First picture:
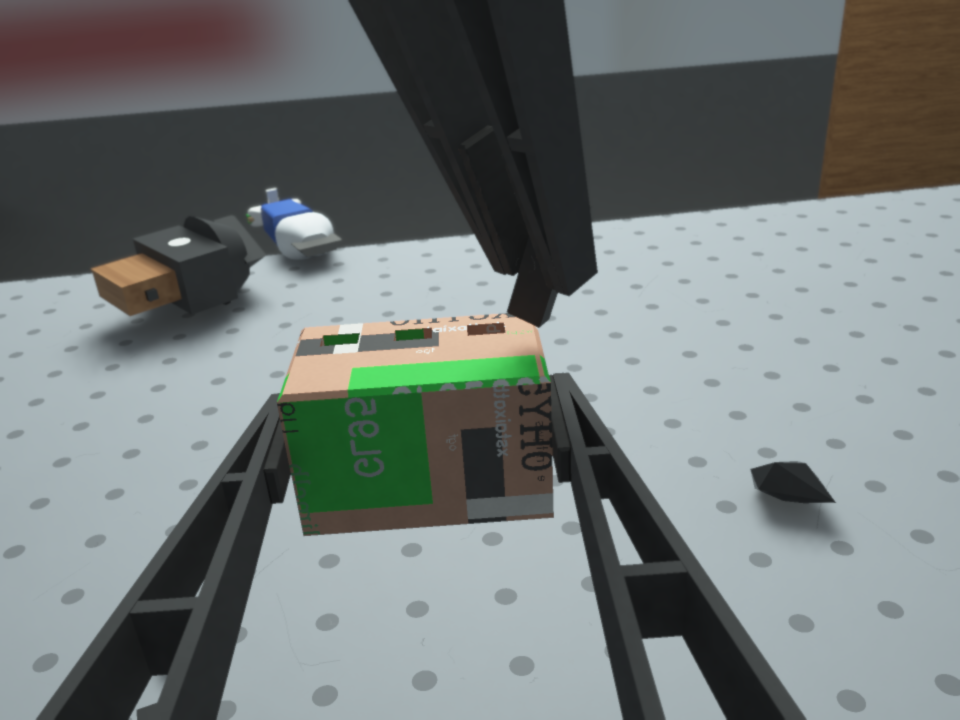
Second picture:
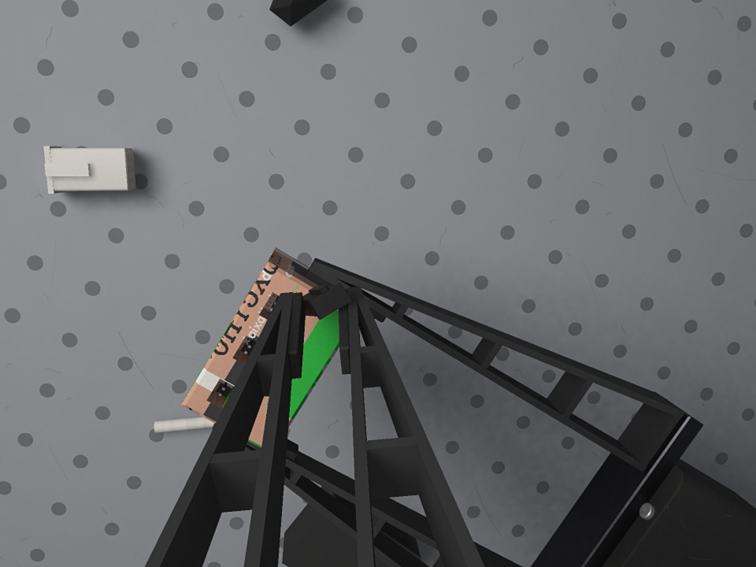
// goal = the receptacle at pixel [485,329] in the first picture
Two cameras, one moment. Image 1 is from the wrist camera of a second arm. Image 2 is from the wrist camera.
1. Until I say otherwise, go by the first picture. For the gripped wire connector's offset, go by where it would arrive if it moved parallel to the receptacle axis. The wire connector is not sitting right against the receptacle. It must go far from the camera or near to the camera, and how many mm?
Far from the camera, by 7 mm.
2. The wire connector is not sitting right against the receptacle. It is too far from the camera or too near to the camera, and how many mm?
Too near to the camera, by 7 mm.
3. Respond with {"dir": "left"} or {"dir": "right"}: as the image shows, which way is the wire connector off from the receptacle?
{"dir": "right"}
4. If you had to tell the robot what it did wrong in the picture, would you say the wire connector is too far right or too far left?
I'd say it's too far right.
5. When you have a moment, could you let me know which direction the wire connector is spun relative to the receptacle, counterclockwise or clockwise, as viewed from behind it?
Clockwise
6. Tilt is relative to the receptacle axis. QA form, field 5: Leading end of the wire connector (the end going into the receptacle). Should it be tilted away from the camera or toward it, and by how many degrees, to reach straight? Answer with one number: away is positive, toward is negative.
-4°
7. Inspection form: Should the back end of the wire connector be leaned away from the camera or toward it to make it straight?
The back end should be leaned 4° away from the camera.
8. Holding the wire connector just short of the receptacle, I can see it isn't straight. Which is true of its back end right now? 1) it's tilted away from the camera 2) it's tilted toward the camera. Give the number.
2
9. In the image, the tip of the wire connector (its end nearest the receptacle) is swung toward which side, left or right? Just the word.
left
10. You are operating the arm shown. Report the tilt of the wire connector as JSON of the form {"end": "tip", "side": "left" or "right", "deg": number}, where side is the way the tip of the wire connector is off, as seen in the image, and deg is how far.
{"end": "tip", "side": "left", "deg": 17}
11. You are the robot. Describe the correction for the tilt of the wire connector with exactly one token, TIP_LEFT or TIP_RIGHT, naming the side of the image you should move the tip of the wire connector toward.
TIP_RIGHT
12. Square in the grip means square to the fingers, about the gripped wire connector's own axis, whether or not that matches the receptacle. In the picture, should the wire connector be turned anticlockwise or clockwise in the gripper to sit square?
clockwise
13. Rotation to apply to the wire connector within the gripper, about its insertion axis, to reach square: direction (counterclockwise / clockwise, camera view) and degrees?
clockwise, 25°
